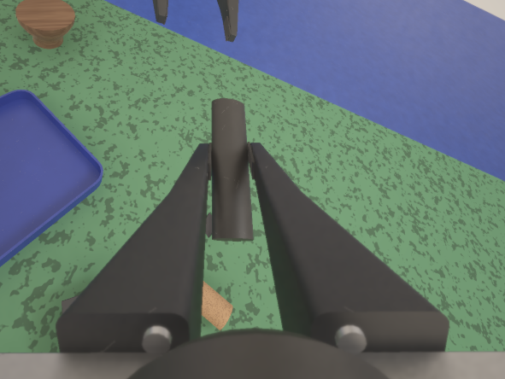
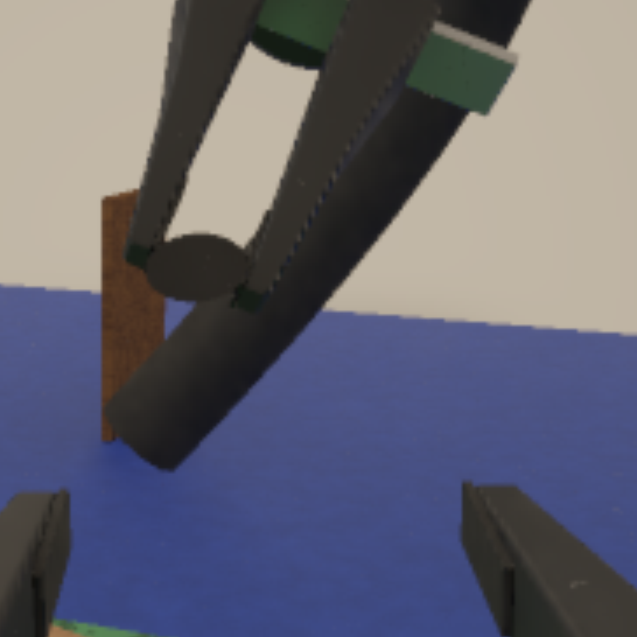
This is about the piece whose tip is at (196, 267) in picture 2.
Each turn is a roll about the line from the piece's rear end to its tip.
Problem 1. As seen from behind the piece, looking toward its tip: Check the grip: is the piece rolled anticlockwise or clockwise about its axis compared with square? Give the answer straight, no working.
Clockwise

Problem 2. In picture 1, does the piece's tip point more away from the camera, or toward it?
Away

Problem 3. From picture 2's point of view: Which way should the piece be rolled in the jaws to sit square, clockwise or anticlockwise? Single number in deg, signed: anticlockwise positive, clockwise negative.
-27.3

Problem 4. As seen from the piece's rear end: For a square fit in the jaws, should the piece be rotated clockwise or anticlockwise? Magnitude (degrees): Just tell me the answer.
Anticlockwise, 27.3°
